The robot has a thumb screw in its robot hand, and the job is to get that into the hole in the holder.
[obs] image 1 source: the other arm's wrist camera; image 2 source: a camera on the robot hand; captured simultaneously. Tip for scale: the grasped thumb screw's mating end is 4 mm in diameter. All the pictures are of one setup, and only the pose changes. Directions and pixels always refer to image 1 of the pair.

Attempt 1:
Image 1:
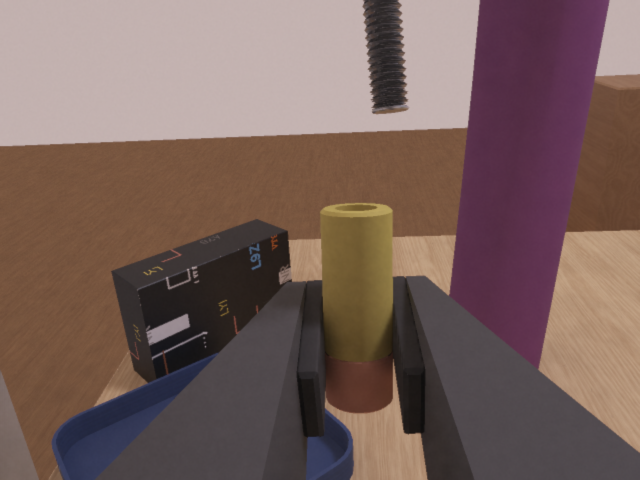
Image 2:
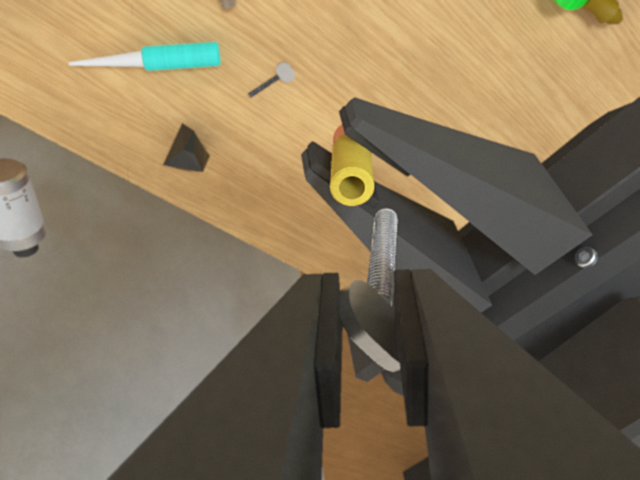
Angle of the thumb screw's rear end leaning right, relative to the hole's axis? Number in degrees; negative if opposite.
-4.3
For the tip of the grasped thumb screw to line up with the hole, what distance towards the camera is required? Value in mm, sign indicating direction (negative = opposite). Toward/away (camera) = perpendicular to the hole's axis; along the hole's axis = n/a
-4
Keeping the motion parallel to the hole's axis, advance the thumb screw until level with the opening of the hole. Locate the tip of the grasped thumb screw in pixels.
(390, 213)

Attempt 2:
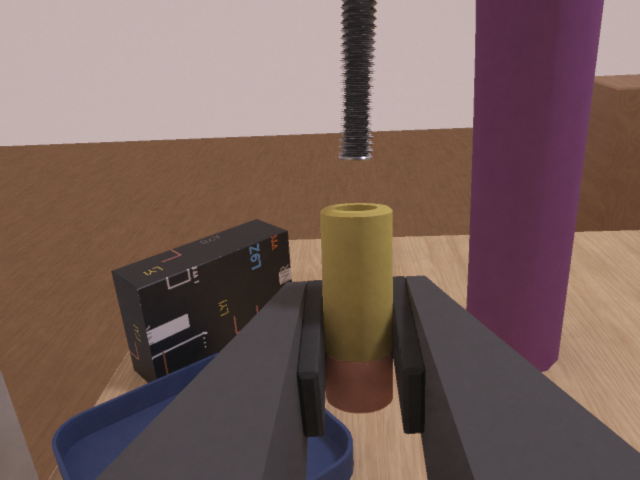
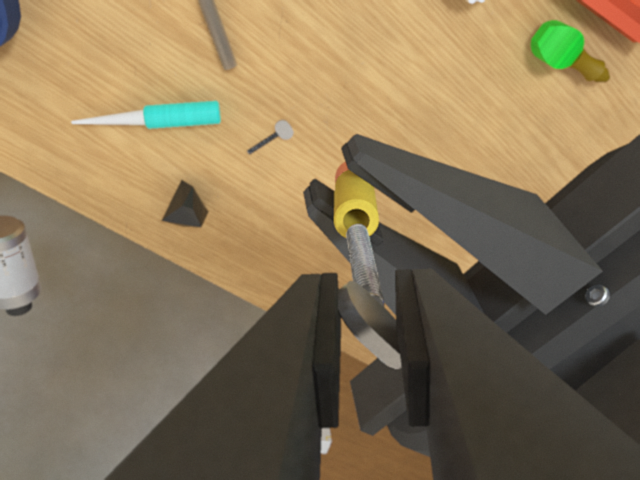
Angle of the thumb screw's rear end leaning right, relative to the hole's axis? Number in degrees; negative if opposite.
2.3
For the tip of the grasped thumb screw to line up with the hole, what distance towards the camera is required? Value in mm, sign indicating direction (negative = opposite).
0
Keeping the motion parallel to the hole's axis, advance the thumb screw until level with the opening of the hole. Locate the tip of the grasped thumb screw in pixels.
(356, 207)

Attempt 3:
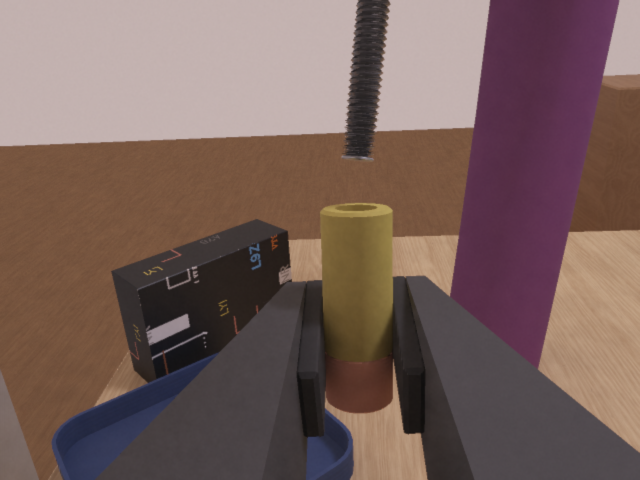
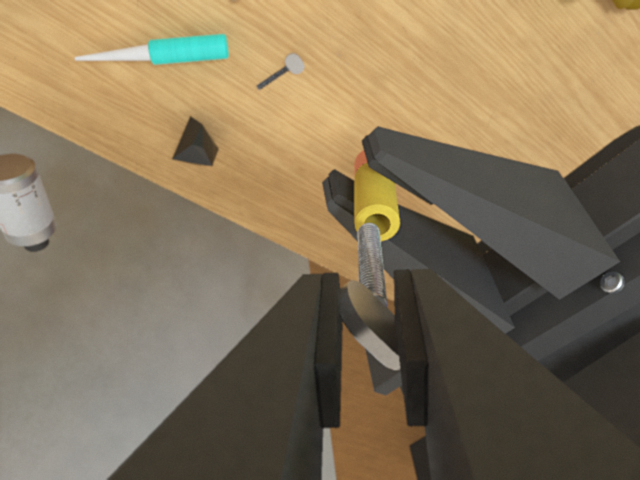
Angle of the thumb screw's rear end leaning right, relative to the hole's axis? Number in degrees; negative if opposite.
6.9
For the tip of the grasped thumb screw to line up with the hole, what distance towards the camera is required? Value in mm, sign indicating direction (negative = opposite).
3
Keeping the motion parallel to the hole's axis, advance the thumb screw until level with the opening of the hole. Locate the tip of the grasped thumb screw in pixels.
(358, 204)

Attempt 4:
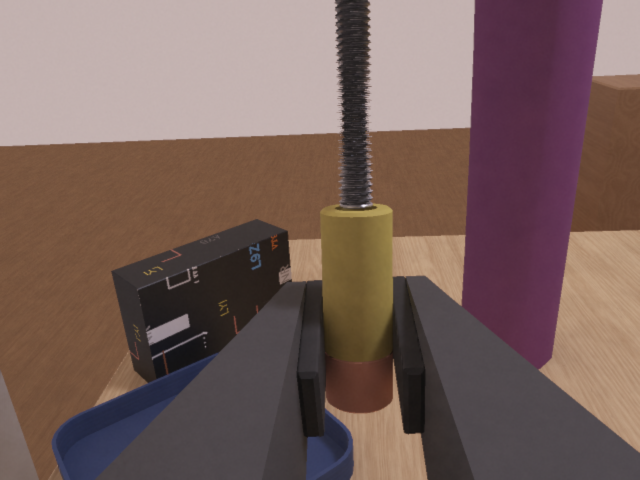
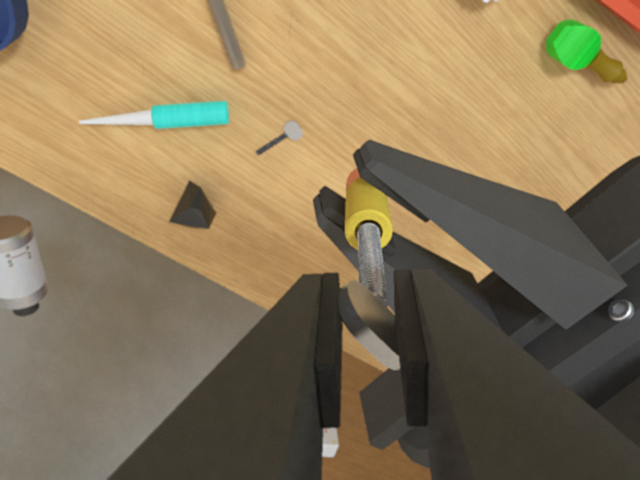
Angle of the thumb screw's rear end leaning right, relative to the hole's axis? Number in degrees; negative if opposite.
0.0
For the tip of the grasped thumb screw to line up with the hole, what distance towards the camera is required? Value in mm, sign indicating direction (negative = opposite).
0
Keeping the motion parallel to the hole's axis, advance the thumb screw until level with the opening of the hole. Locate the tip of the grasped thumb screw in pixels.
(356, 207)
